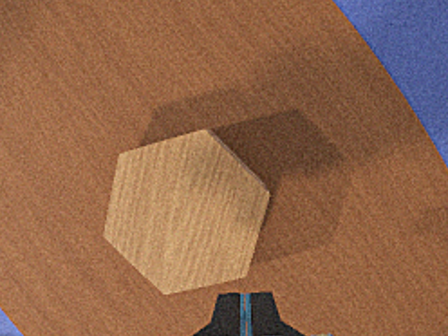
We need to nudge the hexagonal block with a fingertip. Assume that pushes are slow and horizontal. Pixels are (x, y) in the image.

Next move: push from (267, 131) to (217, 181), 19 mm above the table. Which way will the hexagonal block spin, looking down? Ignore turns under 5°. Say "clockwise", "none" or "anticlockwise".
none
